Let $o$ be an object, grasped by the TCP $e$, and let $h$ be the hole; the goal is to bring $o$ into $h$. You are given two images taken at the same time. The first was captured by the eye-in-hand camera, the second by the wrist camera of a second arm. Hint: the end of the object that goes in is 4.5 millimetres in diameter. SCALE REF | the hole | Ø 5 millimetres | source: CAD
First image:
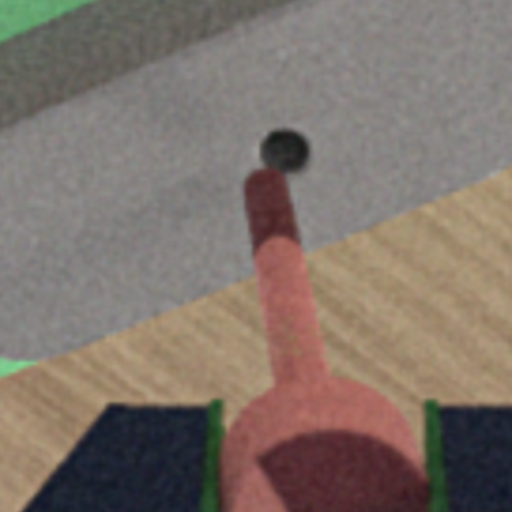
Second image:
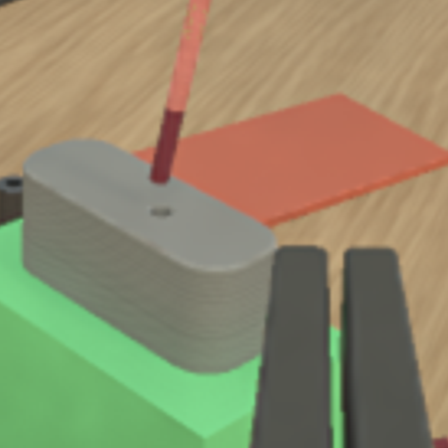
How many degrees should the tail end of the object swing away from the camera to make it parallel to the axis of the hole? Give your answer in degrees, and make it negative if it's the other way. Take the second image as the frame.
+2.5
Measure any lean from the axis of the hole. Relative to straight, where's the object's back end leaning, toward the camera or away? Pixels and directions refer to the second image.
It's leaning toward the camera.
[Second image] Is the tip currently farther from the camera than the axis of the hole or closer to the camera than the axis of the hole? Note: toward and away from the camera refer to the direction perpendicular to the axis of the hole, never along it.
Farther
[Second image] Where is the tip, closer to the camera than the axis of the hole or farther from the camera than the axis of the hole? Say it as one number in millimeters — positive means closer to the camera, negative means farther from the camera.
-1.5
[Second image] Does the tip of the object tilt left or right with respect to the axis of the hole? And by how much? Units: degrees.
8.7° left
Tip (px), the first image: (265, 189)
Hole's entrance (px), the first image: (284, 154)
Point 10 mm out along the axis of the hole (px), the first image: (282, 201)
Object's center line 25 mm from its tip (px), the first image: (285, 290)
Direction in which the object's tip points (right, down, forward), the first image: [-0.07, -0.26, 0.96]
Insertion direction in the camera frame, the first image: [0.02, -0.39, 0.92]
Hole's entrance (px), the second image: (160, 210)
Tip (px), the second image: (158, 179)
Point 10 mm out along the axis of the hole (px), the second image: (163, 170)
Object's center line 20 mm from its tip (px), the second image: (177, 100)
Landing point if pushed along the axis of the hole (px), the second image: (157, 207)
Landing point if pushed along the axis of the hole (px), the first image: (267, 156)
